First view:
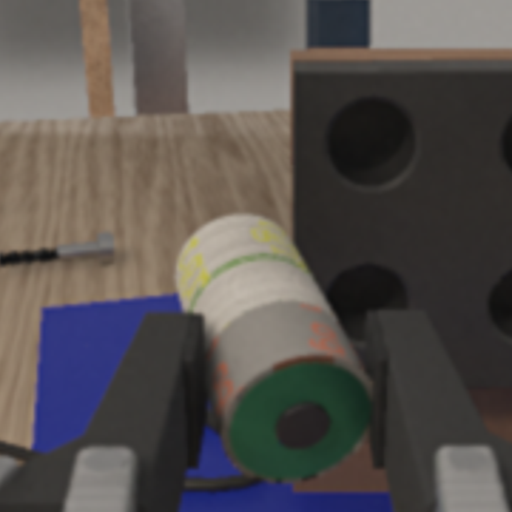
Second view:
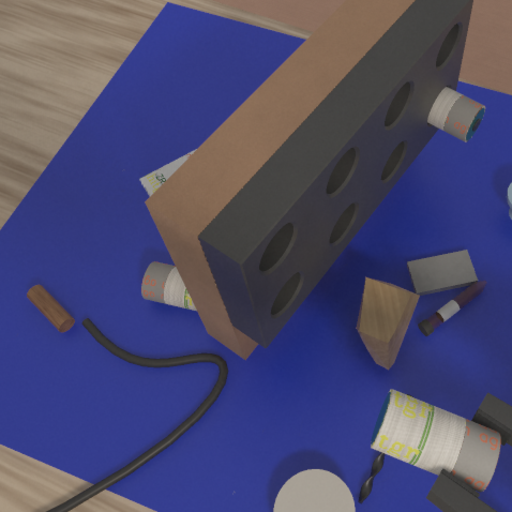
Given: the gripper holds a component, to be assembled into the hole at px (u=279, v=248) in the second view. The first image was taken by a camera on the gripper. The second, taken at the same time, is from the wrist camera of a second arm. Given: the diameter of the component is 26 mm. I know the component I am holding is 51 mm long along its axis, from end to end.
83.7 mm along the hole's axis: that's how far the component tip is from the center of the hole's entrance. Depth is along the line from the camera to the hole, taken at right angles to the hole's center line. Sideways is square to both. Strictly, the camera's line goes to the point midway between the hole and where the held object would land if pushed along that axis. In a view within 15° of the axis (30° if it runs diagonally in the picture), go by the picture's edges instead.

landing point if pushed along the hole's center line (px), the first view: (251, 169)
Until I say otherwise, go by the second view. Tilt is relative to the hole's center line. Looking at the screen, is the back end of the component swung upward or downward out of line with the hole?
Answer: upward
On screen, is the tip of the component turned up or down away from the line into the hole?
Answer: down
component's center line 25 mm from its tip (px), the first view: (264, 335)
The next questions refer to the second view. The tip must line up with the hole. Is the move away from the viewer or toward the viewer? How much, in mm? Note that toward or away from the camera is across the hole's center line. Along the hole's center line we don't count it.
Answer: 3 mm away
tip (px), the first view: (236, 268)
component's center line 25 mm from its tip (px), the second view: (434, 439)
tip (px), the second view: (380, 417)
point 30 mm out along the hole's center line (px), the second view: (329, 280)
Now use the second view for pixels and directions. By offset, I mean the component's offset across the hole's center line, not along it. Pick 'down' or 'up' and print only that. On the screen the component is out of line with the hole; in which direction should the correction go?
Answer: up
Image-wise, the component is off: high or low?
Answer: Low
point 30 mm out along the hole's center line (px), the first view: (383, 169)
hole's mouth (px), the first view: (372, 145)
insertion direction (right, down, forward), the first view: [0.00, -0.32, 0.95]
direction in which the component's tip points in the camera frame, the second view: [-0.93, -0.36, 0.05]
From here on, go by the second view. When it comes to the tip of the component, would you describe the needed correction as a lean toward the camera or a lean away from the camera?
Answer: Away
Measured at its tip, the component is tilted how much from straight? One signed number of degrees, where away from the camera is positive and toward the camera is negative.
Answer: -13°
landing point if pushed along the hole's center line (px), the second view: (231, 314)
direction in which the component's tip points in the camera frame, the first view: [-0.26, -0.45, 0.86]
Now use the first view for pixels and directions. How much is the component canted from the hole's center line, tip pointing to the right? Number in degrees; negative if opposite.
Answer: -15
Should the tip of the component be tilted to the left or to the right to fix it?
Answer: The tip should be tilted to the right.
